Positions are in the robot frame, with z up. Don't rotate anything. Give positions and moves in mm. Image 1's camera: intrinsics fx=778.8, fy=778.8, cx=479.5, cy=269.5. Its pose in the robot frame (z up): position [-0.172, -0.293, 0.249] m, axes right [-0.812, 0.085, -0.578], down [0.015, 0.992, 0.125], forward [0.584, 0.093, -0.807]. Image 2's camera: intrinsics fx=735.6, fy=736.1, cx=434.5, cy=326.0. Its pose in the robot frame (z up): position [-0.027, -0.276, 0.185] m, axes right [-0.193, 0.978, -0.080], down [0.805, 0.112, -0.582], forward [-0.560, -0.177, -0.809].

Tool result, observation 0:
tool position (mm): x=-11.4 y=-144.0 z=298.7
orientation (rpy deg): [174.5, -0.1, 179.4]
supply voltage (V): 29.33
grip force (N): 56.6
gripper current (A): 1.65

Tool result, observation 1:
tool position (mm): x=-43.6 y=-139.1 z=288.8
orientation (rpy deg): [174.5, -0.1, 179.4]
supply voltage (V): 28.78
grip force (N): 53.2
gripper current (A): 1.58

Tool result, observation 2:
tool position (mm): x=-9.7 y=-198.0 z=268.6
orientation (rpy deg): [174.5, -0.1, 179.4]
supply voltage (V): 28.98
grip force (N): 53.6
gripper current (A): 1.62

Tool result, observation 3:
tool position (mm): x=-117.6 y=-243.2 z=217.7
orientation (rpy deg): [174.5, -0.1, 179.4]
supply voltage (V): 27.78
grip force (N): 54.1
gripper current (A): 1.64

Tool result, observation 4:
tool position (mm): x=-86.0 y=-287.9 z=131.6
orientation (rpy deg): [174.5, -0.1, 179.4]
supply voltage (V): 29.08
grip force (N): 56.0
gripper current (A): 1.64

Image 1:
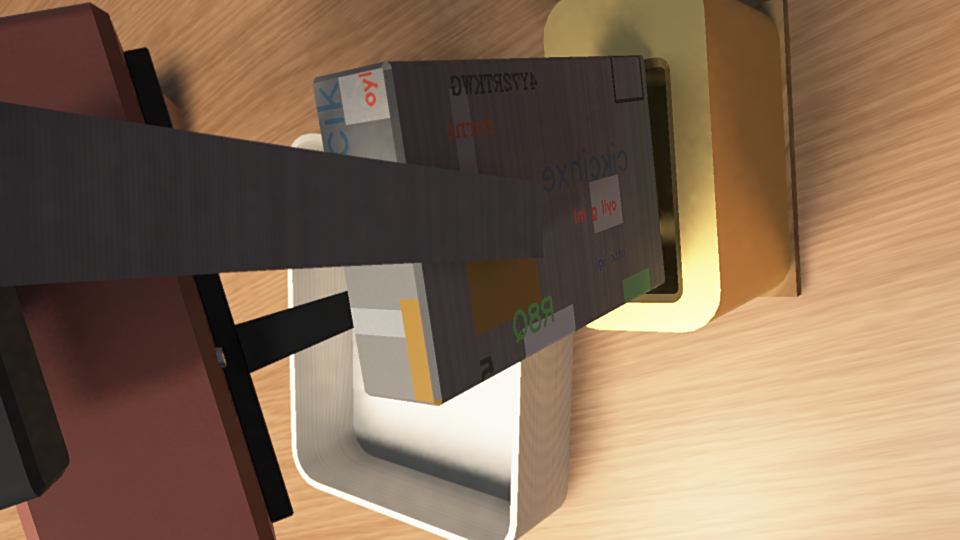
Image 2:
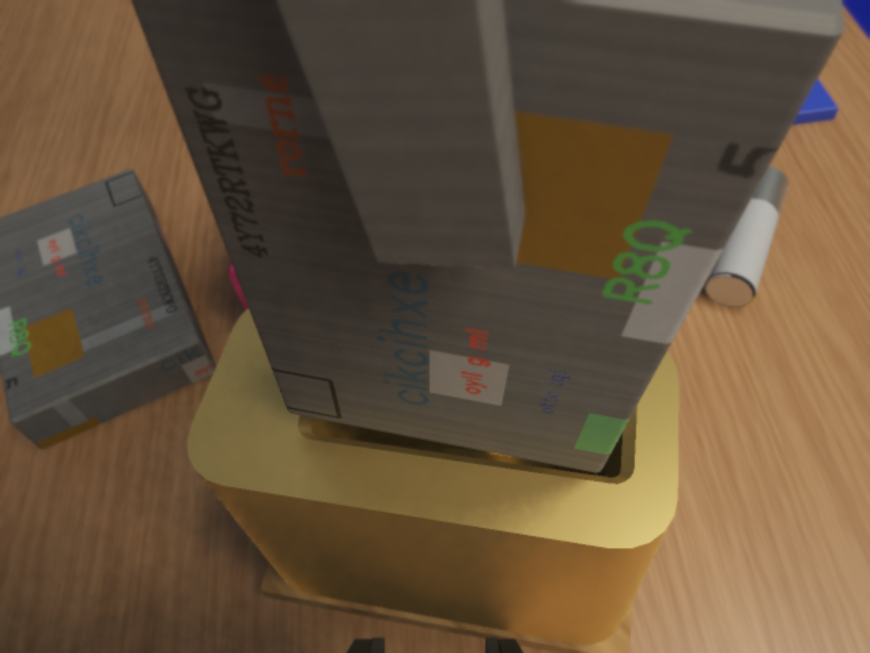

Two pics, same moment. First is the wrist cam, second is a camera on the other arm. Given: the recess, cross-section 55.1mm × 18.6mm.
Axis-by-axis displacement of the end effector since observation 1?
x=-42.4 y=-148.8 z=-157.2
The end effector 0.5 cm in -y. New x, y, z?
x=-86.0 y=-292.9 z=131.6
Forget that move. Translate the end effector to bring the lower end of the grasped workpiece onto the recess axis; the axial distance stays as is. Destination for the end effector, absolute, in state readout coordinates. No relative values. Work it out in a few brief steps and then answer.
Now at x=-86.0 y=-287.9 z=131.6
Move by x=-1.1 y=2.7 z=0.0
x: -86.0 - 1.1 = -87.1
y: -287.9 + 2.7 = -285.2
z: 131.6 + 0.0 = 131.6
Answer: x=-87.1 y=-285.2 z=131.6
